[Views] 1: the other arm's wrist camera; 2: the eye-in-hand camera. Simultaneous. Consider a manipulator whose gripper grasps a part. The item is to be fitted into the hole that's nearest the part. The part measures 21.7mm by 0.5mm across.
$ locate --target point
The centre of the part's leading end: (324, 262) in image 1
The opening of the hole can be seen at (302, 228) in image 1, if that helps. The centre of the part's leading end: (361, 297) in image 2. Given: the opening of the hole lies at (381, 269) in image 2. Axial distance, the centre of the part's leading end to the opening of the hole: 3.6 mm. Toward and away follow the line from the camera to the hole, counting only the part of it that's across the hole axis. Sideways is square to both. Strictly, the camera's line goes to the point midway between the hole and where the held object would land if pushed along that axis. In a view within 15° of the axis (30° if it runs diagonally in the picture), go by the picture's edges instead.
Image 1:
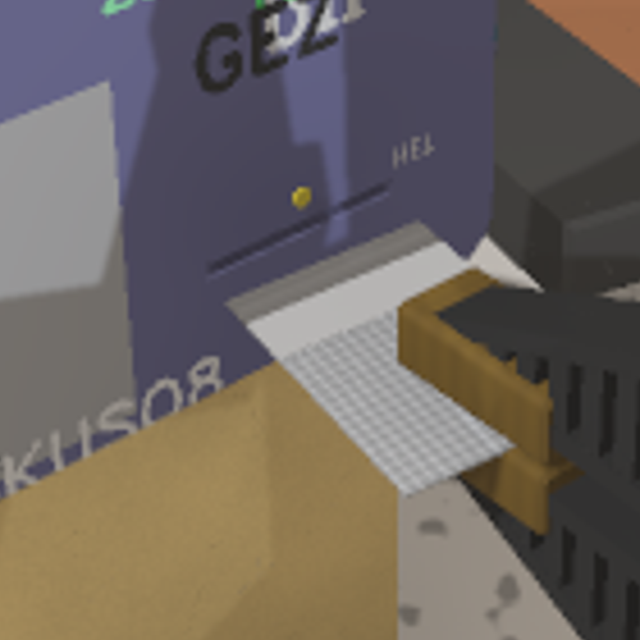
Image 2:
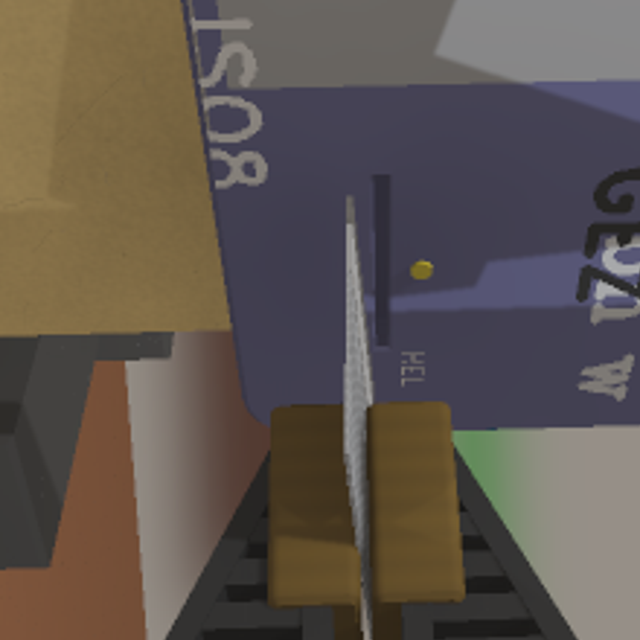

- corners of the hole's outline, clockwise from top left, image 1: (209, 266), (389, 182), (389, 192), (210, 276)
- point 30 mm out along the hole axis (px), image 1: (522, 376)
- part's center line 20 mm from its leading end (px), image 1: (442, 377)
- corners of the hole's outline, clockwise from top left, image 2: (373, 177), (387, 177), (388, 348), (376, 348)
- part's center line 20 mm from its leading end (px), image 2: (360, 453)
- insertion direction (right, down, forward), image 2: [-0.04, -0.83, 0.56]
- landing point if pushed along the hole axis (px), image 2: (360, 268)
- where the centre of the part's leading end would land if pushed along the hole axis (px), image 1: (300, 246)

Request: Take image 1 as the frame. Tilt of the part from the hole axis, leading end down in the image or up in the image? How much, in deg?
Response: 7 degrees up

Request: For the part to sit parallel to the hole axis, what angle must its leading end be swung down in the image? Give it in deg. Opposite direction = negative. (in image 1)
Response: 7

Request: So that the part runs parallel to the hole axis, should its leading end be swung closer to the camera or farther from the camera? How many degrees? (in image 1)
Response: 5 degrees closer

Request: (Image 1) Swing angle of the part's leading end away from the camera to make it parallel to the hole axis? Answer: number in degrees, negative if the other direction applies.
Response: -5

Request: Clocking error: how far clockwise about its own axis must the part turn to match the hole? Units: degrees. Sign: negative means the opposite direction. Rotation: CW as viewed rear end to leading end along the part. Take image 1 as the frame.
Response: 4

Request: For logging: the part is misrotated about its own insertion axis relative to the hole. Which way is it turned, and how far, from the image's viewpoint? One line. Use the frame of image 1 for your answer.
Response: counterclockwise 4 degrees

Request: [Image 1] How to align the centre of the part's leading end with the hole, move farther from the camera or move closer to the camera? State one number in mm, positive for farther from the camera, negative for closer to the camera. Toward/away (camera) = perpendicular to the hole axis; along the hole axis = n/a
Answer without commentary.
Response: -1

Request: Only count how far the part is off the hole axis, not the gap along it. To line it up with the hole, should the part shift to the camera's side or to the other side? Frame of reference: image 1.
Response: the camera's side

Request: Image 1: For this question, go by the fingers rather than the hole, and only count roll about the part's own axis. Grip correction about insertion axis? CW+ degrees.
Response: +4°

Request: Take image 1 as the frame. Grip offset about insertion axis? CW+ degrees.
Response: -4°
